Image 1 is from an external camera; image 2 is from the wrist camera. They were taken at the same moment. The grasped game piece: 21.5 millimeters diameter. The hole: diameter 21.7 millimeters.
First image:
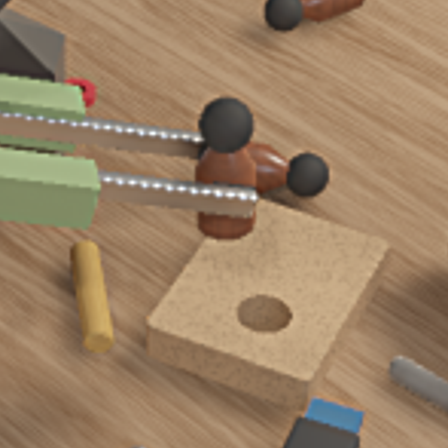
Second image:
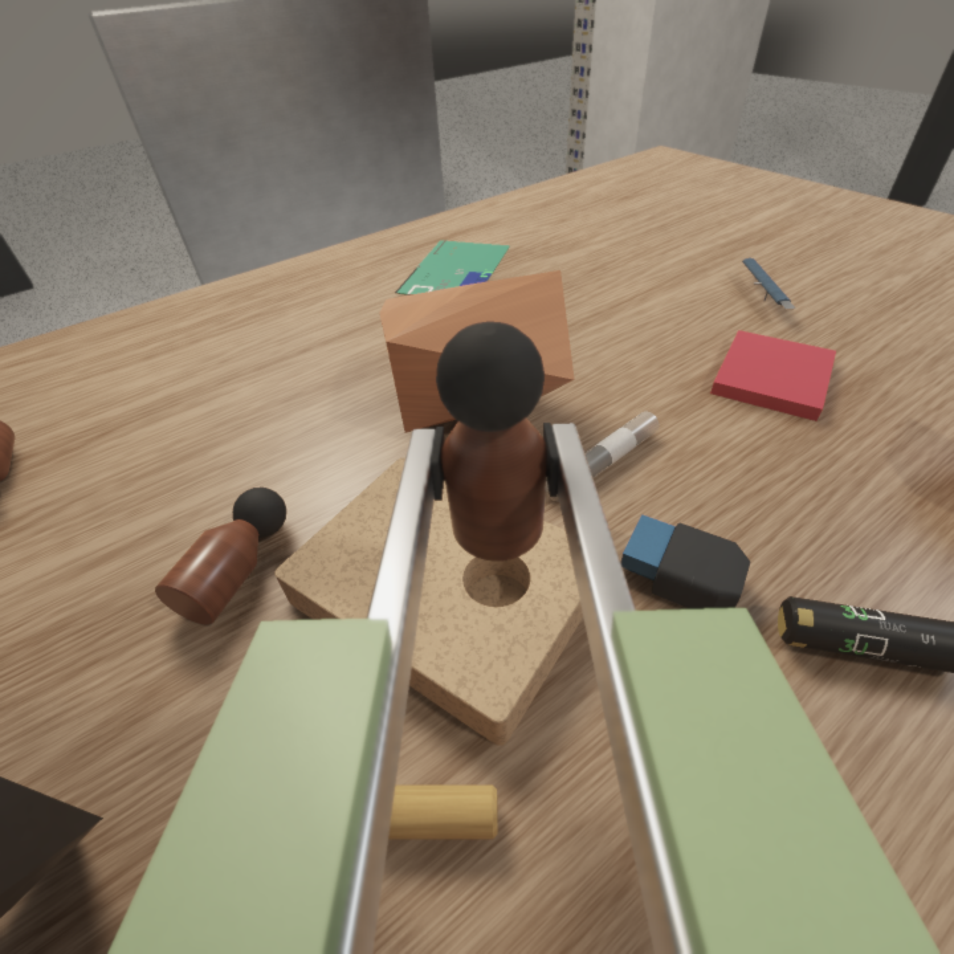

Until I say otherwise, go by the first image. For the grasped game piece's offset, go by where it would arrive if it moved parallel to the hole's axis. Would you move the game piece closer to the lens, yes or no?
No
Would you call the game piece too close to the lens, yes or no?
Yes
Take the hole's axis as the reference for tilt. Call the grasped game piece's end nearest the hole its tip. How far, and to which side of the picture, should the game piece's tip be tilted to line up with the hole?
3° to the left
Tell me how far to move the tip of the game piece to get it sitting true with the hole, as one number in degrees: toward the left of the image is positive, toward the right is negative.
3°
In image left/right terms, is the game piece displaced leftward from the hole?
Yes
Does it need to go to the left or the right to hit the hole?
right
